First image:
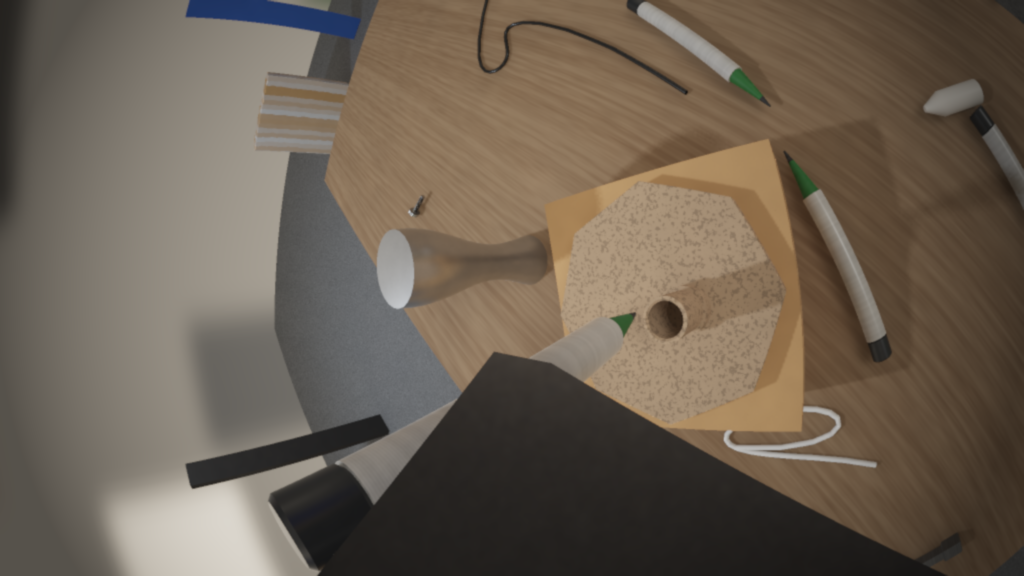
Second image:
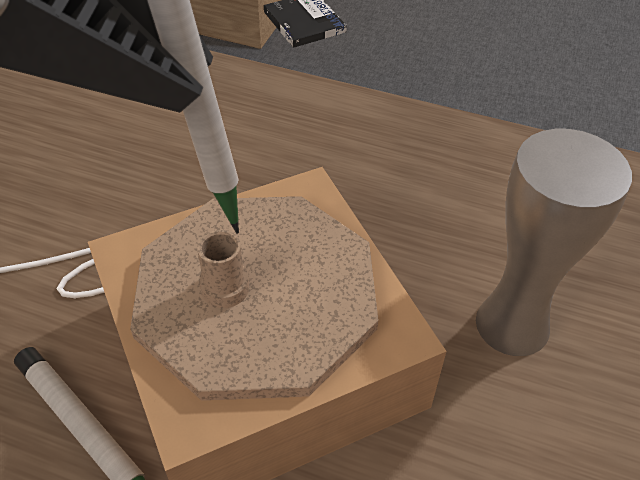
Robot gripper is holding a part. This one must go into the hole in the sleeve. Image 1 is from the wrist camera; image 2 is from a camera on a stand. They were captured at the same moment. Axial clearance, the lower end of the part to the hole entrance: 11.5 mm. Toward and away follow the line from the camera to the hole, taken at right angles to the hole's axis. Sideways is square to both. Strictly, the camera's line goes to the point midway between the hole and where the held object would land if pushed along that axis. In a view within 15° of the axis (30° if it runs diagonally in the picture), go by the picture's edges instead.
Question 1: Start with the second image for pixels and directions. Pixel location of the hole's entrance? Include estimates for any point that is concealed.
(218, 246)

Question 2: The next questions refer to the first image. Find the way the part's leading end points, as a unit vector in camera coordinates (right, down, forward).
[0.61, -0.20, 0.77]

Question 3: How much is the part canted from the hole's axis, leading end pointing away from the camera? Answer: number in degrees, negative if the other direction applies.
+4

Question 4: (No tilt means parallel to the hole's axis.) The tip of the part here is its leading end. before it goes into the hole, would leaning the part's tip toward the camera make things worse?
no

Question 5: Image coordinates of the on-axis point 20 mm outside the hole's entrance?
(646, 328)

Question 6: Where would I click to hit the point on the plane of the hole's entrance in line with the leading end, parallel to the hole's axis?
(645, 309)

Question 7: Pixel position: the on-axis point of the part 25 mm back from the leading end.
(612, 330)

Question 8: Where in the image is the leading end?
(634, 313)

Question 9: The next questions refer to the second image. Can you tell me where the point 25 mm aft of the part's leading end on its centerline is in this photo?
(226, 194)

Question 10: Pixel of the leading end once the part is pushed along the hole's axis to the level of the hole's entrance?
(239, 248)

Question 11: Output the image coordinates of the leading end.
(237, 232)

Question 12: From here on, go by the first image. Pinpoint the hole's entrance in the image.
(664, 320)

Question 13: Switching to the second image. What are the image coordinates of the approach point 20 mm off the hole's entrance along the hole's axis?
(214, 219)

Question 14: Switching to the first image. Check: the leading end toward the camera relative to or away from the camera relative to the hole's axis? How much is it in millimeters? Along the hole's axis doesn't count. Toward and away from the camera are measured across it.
away, 7 mm

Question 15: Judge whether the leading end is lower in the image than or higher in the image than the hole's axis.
higher

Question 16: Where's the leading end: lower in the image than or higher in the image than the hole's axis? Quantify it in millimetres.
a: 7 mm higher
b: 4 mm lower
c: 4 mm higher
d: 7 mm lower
a

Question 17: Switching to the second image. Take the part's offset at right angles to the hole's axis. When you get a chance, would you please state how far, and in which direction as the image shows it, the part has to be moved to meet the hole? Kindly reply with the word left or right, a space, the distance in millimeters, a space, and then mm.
left 10 mm

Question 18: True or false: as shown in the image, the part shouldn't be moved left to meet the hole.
False
